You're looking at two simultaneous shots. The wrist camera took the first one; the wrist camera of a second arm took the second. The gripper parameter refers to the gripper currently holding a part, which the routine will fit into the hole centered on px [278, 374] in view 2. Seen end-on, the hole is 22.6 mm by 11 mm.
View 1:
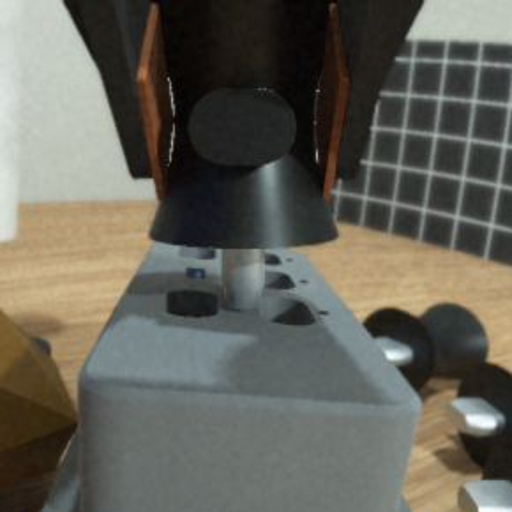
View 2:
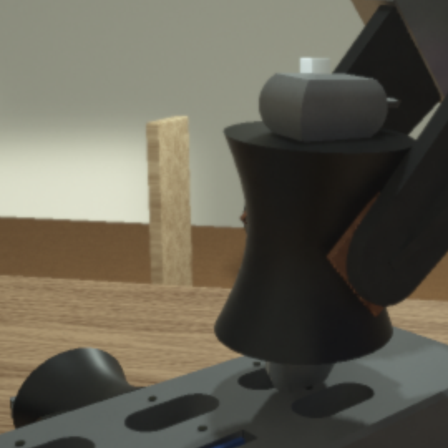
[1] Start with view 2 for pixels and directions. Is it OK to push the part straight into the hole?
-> Not yet. Tilt the part's rear end 3.8° left and 4.0° farther from the camera, pivoting on its tip. Turn it 3.5° counterclockwise, as seen from its rear end. Move the part 5.4 mm left and 6.8 mm farther from the camera. Then slide it straight in.
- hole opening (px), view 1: (284, 310)
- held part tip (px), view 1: (243, 300)
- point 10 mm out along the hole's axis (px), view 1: (290, 262)
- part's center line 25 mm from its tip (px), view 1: (243, 178)
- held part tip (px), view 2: (300, 381)
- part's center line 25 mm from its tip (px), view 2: (309, 283)
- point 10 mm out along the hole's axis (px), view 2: (278, 335)
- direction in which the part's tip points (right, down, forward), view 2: [-0.08, 0.95, 0.29]
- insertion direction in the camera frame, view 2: [-0.01, 0.97, 0.22]
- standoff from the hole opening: 1.2 mm
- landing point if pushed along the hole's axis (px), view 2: (300, 385)
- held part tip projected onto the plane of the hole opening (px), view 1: (242, 305)
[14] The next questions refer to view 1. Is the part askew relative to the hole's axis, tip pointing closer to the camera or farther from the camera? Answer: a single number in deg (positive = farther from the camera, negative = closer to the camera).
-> 0.7
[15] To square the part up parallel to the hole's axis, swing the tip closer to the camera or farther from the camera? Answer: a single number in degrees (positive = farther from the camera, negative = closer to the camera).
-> -0.7
